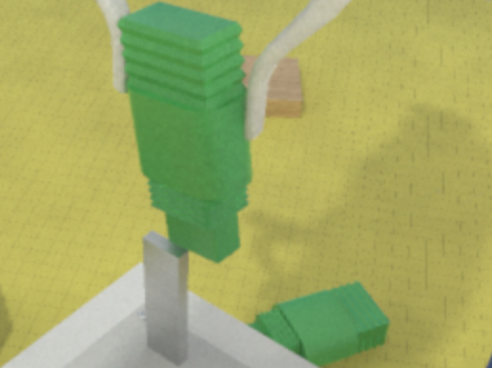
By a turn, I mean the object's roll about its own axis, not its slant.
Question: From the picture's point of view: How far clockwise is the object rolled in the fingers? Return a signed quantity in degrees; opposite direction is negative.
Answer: 14
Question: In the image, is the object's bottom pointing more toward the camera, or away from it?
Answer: away
